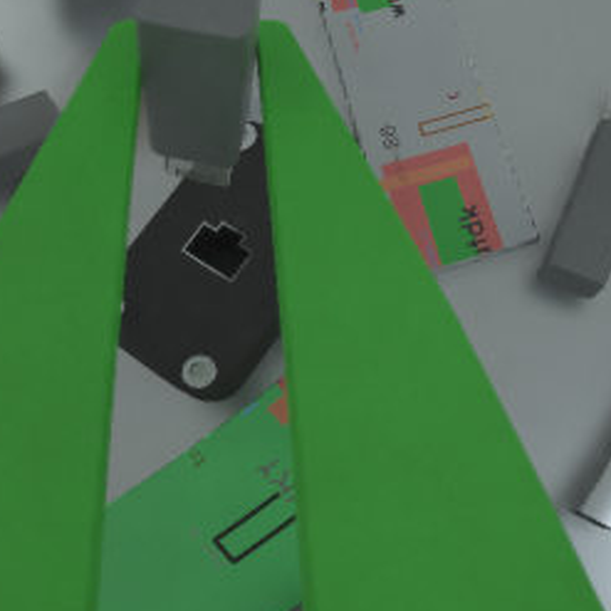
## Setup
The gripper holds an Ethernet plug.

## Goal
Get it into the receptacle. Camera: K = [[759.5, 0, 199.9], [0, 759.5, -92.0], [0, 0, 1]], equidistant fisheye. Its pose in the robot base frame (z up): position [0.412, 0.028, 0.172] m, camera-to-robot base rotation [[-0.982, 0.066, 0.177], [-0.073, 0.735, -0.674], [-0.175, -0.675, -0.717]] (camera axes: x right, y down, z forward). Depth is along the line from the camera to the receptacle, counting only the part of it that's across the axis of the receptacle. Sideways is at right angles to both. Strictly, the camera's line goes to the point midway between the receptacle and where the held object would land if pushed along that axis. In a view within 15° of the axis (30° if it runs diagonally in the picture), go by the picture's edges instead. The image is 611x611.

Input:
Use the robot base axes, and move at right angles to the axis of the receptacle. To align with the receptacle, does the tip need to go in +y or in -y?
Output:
+y
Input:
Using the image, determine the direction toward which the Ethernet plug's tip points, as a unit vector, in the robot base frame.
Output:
[0.17, 0.03, -0.98]
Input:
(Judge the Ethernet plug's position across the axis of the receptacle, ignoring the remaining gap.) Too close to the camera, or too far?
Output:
Too far.
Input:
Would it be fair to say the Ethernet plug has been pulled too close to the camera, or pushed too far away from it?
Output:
pushed
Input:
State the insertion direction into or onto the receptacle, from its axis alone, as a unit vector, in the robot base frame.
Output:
[0.00, 0.00, -1.00]
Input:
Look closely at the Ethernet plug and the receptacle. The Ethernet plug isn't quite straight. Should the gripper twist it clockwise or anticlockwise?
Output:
clockwise
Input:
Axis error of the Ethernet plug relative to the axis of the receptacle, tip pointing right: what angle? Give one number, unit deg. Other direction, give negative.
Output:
-10
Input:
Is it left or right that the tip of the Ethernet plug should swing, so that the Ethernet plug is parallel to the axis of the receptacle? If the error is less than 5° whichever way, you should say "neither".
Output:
right
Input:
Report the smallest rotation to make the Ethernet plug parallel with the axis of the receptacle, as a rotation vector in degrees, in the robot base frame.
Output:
[-2, 10, 0]
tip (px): (200, 165)
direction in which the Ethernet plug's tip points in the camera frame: [0.00, 0.70, 0.72]
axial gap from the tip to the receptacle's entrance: 26.0 mm
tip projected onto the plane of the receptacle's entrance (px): (221, 212)
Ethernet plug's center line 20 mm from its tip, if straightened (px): (178, 117)
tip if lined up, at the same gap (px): (194, 210)
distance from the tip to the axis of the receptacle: 8.9 mm
